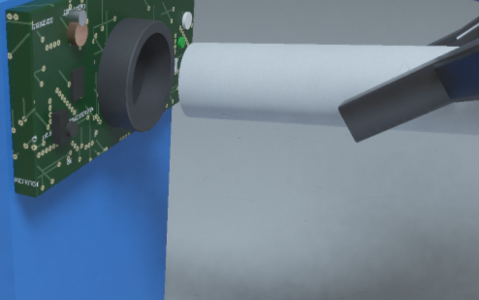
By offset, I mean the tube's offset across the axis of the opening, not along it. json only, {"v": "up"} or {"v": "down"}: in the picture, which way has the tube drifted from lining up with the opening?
{"v": "up"}
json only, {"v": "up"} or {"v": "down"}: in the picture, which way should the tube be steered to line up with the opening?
{"v": "down"}
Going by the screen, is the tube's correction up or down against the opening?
The correction is down on the screen.
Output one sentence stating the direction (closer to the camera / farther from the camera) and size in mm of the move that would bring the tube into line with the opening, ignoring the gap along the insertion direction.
Move it 9.1 mm closer to the camera.
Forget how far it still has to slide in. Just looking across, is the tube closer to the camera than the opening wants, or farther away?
farther away
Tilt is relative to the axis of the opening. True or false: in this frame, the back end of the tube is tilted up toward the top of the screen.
True
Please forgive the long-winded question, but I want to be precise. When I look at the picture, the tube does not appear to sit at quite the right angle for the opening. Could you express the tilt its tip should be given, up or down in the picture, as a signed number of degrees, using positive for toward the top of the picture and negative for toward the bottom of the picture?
+5.3°
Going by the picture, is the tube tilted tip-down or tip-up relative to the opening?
tip-down
